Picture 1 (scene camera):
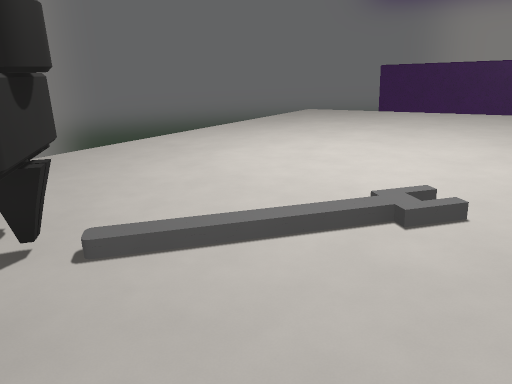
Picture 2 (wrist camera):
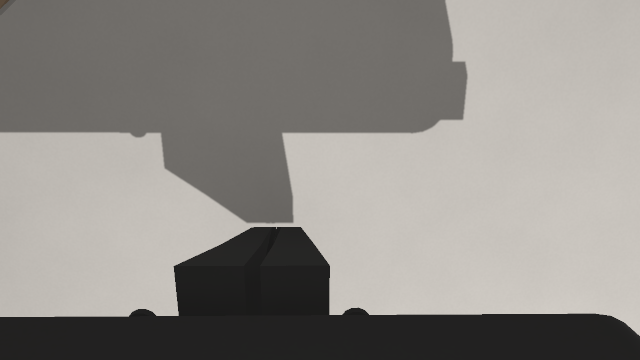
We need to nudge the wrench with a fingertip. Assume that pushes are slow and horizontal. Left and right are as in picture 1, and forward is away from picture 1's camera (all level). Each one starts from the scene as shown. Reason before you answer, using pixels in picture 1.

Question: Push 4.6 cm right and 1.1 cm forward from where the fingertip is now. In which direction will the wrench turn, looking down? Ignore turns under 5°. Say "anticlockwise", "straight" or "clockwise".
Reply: Center of mass: (298, 218)
Path: (30, 239) to (106, 230)
Looking along the push, its line passes 1.4 cm left of the center of mass.
The fingertip meets that side 47° from head-on, so it slides along it, and the force ends up near the center of mass.
Answer: straight

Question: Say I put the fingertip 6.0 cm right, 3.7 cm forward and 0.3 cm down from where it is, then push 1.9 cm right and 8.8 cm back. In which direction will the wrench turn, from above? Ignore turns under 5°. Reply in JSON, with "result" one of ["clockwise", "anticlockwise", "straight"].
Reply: Center of mass: (298, 218)
Path: (139, 219) to (129, 276)
Looking along the push, its line passes 11.2 cm right of the center of mass.
Pushing on the right turns it counterclockwise.
Answer: {"result": "anticlockwise"}

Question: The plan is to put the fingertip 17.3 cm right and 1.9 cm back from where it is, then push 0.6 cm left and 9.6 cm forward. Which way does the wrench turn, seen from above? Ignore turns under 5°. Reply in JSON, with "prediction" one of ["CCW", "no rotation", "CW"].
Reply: Center of mass: (298, 218)
Path: (299, 242) to (279, 195)
Looking along the push, its line passes 0.7 cm left of the center of mass.
Pushing on the left turns it clockwise.
Answer: {"prediction": "CW"}

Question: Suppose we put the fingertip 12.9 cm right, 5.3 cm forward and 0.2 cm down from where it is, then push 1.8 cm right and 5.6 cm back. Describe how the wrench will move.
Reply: Center of mass: (298, 218)
Path: (232, 208) to (255, 236)
Looking along the push, its line passes 3.8 cm right of the center of mass.
Pushing on the right turns it counterclockwise.
Answer: It slides, and turns counterclockwise by about 20° (seen from above).

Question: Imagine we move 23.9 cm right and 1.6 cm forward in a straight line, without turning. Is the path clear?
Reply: Path of the gripper's tip: (30, 239) to (390, 218)
Height above the table: 0.9 cm to 0.9 cm
After 3.1 cm, a finger hits the wrench at (83, 233).
Answer: No
